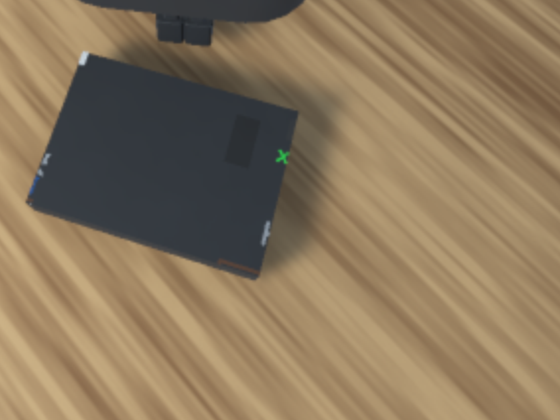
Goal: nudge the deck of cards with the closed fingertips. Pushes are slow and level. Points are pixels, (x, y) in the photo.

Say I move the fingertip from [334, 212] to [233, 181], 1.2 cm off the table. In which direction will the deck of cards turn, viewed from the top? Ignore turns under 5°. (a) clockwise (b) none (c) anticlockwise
b
